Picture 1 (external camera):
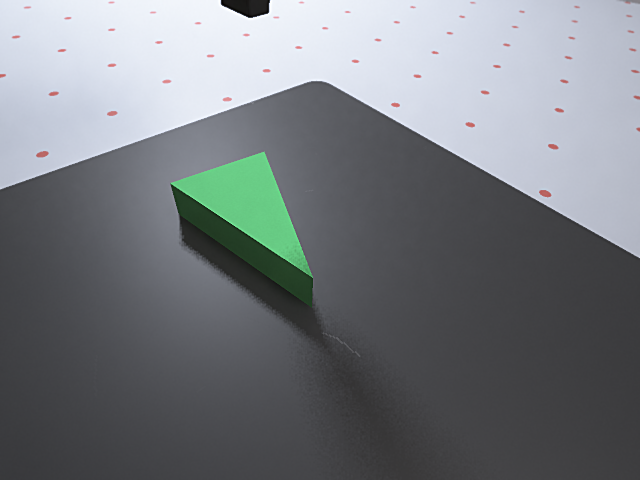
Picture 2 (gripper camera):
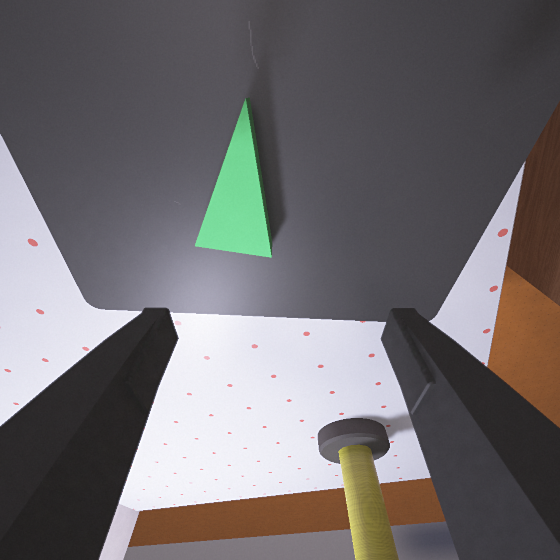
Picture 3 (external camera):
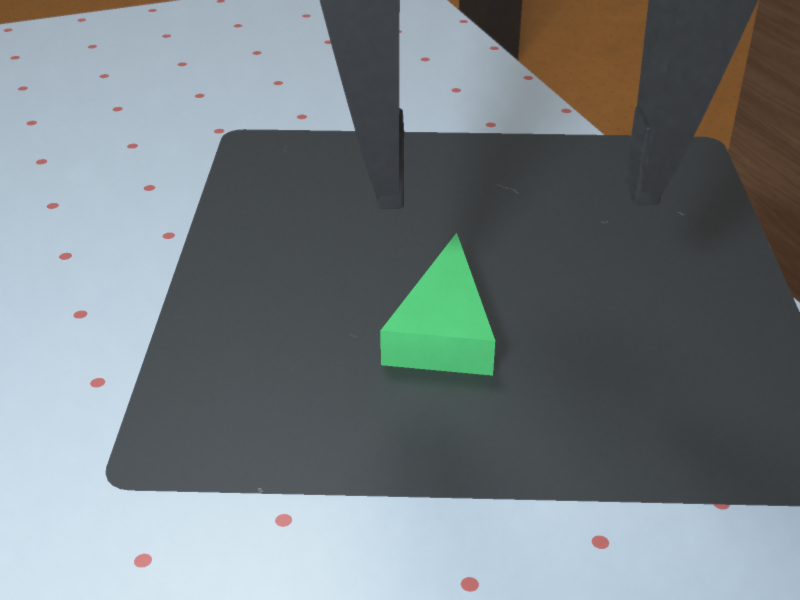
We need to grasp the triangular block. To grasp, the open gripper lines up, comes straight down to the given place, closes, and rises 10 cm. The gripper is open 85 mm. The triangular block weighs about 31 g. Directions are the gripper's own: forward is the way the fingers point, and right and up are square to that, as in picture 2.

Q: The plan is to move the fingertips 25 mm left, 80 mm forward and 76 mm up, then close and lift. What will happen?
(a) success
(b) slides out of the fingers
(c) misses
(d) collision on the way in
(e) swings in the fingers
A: a

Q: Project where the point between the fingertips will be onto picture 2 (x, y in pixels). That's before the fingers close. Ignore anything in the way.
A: [227, 91]
